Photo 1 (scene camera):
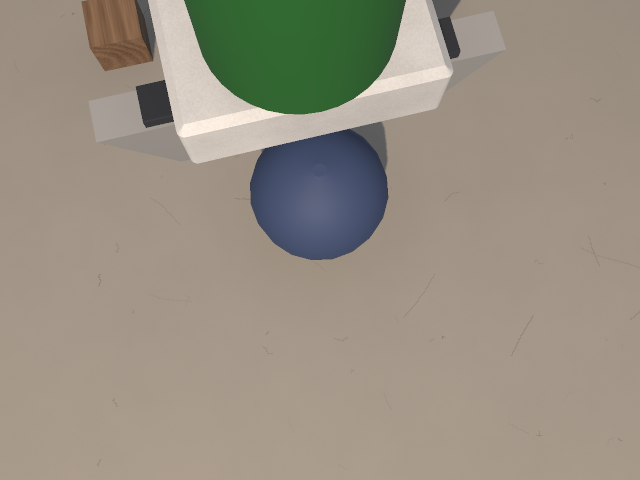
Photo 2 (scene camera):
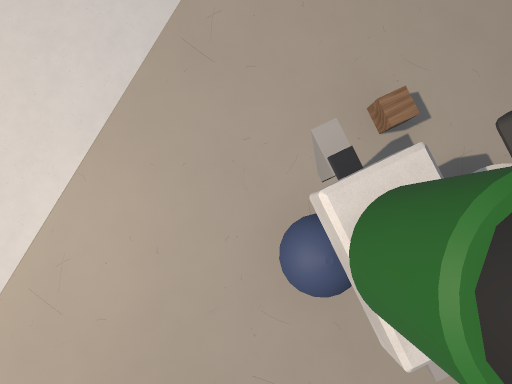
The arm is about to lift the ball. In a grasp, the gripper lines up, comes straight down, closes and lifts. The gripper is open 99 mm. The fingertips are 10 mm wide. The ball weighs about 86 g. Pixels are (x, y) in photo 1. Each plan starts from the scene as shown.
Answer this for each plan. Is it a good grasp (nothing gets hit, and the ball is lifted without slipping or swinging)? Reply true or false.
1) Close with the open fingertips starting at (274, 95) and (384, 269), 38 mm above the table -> true
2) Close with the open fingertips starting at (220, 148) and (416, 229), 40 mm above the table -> true
